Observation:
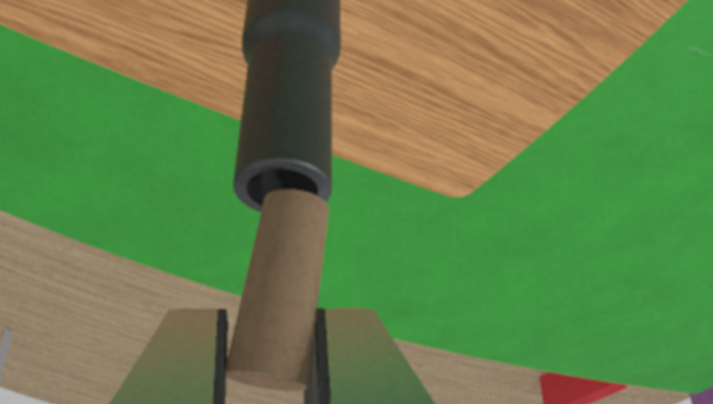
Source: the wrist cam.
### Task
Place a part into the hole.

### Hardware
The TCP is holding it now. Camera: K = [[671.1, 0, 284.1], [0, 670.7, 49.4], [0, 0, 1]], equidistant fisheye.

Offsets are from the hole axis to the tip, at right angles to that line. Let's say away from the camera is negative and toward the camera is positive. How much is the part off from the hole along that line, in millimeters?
+2.9 mm

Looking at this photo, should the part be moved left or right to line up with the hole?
It should be moved left.

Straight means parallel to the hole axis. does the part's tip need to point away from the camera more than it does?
yes

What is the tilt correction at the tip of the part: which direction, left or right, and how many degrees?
Left, 6°
